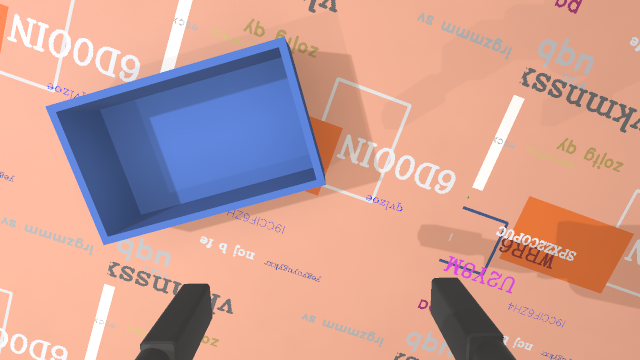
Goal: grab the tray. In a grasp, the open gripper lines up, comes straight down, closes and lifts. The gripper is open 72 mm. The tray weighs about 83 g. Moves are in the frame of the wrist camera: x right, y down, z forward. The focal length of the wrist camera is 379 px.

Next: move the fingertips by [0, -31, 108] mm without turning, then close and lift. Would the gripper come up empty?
Yes

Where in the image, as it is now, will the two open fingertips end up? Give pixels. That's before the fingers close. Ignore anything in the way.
[261, 194] and [378, 192]

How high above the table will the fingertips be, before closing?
14 mm

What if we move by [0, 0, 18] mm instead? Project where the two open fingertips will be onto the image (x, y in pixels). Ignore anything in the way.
[225, 286] and [416, 281]

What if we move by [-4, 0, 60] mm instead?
[239, 261] and [387, 258]

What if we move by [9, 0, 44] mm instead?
[260, 269] and [422, 266]

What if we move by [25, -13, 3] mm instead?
[287, 259] and [501, 254]

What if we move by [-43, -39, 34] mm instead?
[131, 182] and [303, 178]
